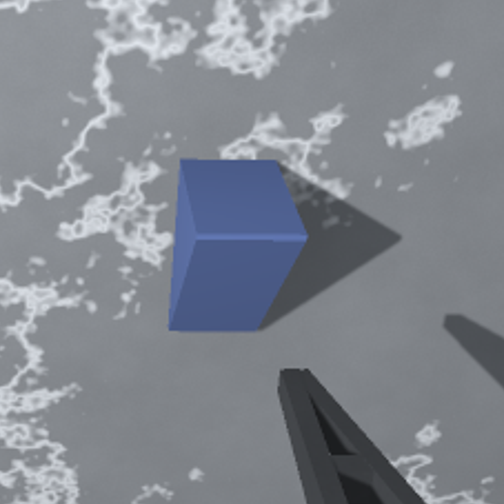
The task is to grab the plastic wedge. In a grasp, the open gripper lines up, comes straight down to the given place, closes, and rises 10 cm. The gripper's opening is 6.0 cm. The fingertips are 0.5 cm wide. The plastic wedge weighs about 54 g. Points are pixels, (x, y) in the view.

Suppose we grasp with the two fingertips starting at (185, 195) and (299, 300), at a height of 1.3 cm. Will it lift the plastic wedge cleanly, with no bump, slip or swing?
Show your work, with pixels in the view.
Way in: a finger hits the plastic wedge at (195, 240).
Answer: No.
